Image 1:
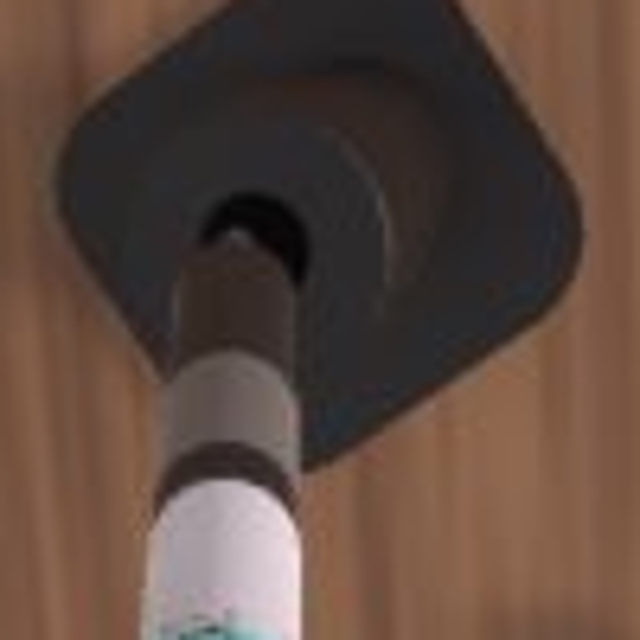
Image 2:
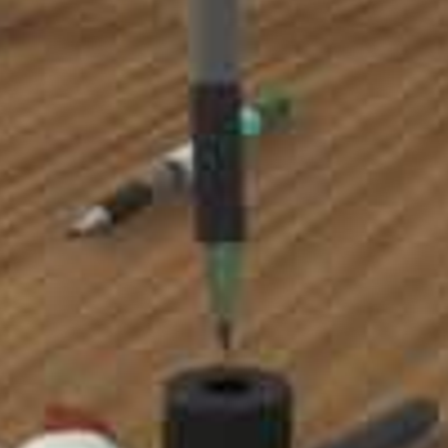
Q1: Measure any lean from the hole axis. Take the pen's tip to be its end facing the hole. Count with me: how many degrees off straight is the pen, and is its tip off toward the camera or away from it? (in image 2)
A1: 11 degrees, toward the camera.
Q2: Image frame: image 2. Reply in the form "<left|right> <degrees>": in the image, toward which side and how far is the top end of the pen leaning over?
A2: left 3
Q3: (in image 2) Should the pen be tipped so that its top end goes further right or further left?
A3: right
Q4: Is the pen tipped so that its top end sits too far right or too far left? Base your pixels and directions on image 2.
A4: left
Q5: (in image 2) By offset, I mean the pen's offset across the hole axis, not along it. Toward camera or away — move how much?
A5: 2.0 mm away from the camera.
